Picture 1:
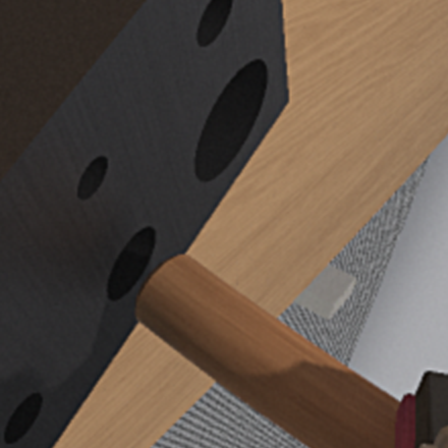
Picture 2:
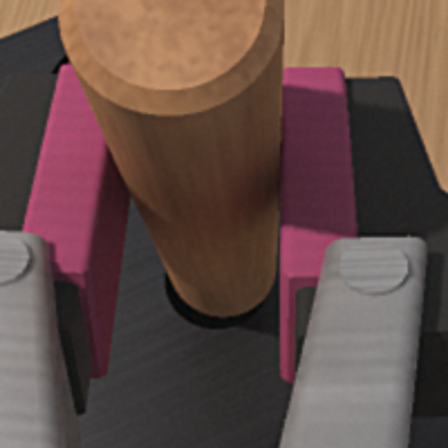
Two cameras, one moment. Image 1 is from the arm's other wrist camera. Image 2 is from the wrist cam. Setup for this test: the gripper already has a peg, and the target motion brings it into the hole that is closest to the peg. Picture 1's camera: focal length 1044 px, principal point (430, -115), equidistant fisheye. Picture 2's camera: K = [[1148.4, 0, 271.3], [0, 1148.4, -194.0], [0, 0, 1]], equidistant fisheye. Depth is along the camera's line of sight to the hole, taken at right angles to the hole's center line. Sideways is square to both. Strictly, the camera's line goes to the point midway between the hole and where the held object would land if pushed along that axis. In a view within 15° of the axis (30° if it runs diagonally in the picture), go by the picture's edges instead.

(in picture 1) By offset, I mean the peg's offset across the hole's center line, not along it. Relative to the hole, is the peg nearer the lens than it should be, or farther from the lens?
Farther

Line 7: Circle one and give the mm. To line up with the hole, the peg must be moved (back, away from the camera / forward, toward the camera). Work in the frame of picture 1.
Forward, toward the camera, 0.8 mm

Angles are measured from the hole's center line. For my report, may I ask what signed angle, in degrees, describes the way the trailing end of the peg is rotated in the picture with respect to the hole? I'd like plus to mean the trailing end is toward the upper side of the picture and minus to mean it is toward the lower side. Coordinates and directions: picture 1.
-7°

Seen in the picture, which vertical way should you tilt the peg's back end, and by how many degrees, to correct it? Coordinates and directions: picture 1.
Up, 7°

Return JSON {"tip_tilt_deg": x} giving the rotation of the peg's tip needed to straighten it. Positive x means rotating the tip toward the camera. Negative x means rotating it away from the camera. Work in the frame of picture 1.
{"tip_tilt_deg": 6}
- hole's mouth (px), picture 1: (131, 263)
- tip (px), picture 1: (159, 285)
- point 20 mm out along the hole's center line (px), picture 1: (243, 327)
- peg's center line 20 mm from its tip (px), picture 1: (261, 360)
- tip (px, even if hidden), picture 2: (223, 266)
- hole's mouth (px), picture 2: (216, 280)
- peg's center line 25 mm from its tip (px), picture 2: (214, 223)
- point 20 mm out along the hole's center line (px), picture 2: (209, 223)
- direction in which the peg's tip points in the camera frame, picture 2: [0.00, 0.55, 0.84]
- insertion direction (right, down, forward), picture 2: [0.00, 0.68, 0.74]
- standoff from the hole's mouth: 5.3 mm
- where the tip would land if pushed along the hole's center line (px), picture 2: (225, 280)
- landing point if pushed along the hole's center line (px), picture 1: (131, 268)

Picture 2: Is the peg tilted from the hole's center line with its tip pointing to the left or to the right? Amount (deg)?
1 degree right

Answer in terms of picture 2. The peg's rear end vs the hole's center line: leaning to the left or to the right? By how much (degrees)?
1 degree left
